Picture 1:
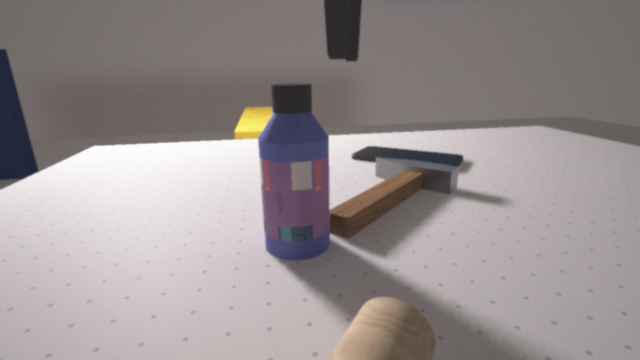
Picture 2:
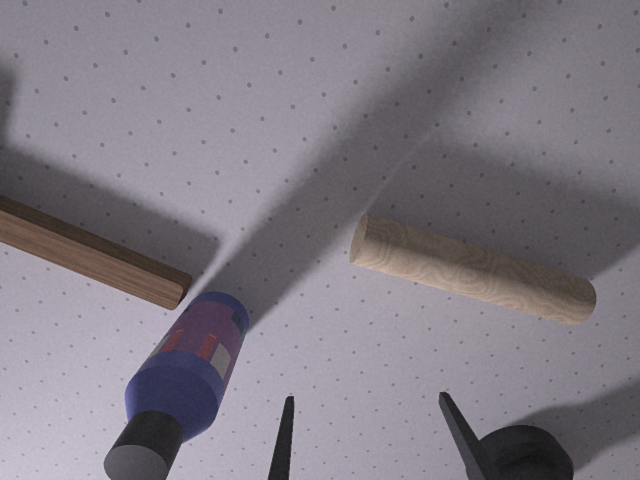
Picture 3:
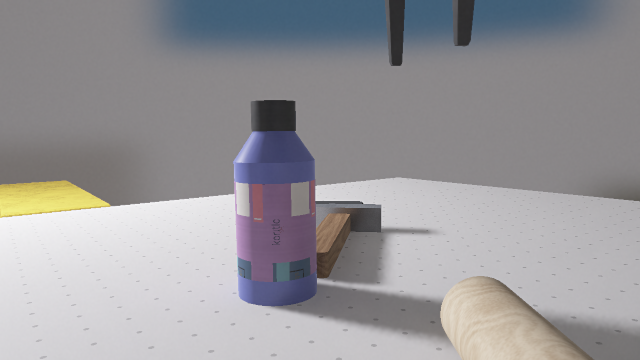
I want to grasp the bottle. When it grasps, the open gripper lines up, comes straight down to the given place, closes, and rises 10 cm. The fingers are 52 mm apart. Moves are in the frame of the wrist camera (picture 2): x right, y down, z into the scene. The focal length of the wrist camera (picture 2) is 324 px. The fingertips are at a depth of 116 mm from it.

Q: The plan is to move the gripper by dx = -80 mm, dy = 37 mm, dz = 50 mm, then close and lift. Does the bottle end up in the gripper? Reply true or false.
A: false
